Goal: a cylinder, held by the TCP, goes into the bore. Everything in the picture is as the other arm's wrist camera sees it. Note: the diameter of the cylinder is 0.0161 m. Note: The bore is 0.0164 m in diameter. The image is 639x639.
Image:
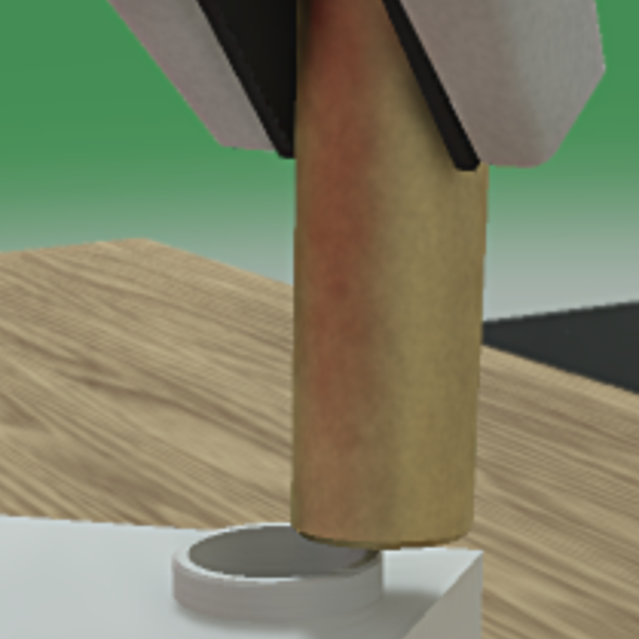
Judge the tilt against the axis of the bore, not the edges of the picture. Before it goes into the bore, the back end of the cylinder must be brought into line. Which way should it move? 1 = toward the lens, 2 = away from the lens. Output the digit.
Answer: 1
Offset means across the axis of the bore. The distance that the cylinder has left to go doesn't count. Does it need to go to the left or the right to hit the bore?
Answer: left
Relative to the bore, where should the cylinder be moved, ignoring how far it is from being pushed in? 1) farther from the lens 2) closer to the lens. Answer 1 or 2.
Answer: 1
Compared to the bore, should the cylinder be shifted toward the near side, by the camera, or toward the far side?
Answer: Toward the far side, 3.3 mm.
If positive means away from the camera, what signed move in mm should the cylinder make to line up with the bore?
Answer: +3.3 mm
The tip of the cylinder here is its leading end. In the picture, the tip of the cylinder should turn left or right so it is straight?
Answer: right
